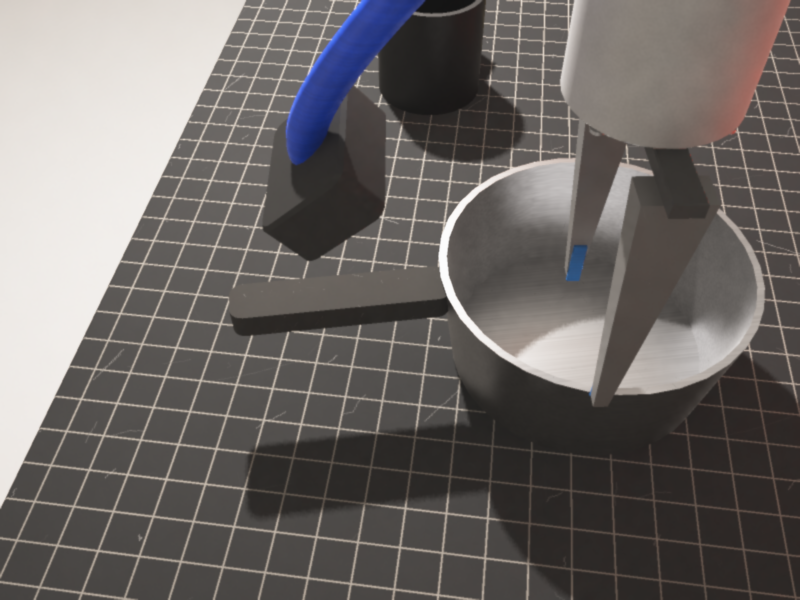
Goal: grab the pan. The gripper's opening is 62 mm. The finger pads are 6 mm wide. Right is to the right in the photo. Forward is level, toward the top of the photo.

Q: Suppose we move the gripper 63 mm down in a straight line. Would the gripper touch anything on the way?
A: No
